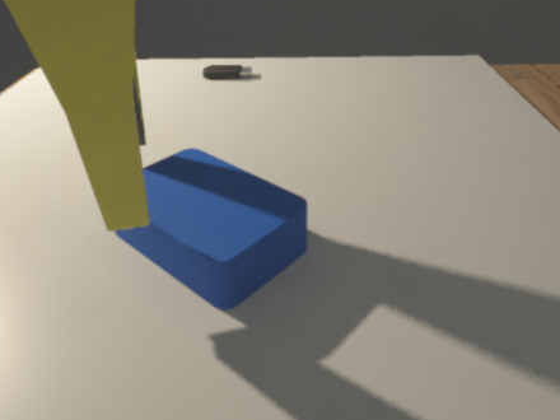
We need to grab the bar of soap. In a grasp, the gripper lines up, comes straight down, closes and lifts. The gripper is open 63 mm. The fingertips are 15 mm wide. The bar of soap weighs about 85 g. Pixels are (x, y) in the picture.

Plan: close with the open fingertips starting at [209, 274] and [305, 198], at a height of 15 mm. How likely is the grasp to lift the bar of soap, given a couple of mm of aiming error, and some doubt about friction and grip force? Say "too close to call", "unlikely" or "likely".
too close to call
